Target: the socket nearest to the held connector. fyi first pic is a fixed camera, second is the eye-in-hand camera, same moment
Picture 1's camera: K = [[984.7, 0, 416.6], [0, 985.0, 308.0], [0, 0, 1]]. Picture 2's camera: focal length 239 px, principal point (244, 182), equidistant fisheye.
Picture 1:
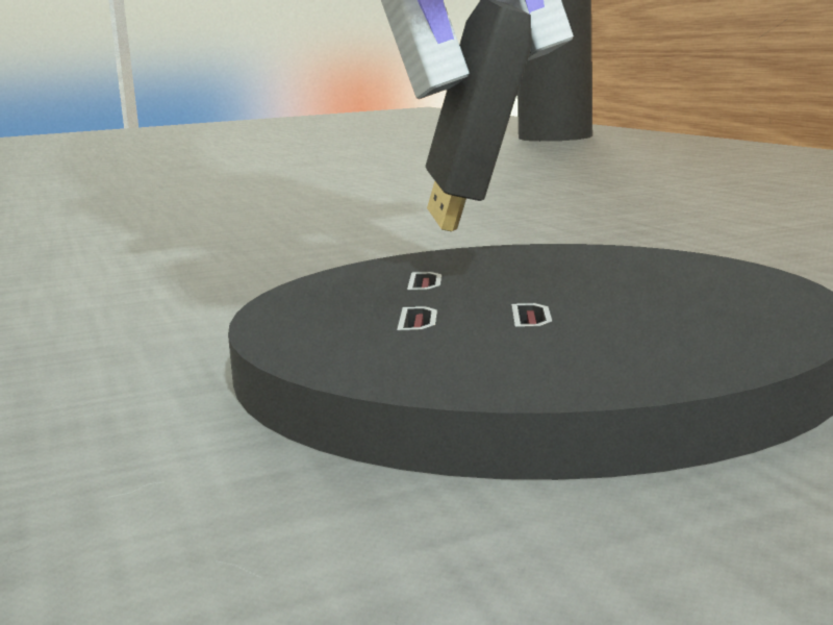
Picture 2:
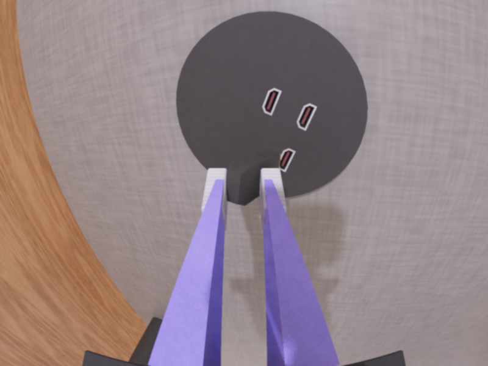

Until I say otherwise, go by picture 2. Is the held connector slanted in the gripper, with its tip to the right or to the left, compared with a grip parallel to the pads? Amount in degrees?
30° right
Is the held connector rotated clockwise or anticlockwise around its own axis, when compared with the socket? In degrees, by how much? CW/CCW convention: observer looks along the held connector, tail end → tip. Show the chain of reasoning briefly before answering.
Across its tip, its midline runs from (274, 175) to (278, 153)
Matched to the socket, that would run from (271, 173) to (281, 154)
So it's rolled about 17° anticlockwise
Final answer: 17° anticlockwise
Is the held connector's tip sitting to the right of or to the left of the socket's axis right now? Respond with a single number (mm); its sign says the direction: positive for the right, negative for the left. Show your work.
Tip at (276, 164), socket at (285, 159)
Gap along the axis ≈ 14.3 mm
Pushed straight in, it lands at (279, 155)
Its miss has a component of 6.8 px to the left
Scale that way ≈ 1.51 px/mm
Offset = 6.8 / 1.51 = 4.5 mm
Final answer: -4.5
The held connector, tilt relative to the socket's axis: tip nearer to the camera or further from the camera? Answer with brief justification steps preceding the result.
Tip at (276, 164)
30 mm back along its center line: (253, 176)
If it were straight, that would be at (267, 190)
The difference has a component of 7.5 px nearer to the camera
At about 1.68 px/mm, that's 7.5 / 1.68 = 4.5 mm
Its tail end leans asin(4.5 / 30) = 9° that way, so its tip points further from the camera
Final answer: Further
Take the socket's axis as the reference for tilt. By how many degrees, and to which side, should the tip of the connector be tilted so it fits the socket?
17° to the left
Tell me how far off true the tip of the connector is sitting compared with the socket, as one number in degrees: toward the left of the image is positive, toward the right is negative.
-17°
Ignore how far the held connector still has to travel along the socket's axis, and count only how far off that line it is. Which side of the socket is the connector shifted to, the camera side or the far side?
The camera side, 1.9 mm.
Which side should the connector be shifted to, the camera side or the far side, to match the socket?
The far side, 1.9 mm.
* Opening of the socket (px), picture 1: (425, 280)
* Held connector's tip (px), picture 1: (442, 221)
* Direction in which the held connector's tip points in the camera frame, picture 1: [-0.26, 0.89, 0.37]
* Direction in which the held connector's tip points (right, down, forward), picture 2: [0.50, -0.26, 0.82]
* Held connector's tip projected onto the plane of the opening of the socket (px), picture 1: (445, 281)
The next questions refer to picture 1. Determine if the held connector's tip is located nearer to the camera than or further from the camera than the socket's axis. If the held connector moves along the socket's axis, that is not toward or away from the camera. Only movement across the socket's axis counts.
Nearer
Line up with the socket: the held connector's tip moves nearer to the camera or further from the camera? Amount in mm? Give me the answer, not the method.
1.5 mm further
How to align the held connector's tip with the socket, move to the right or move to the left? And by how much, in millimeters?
4.7 mm left
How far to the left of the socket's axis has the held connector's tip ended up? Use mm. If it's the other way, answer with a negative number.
-4.7
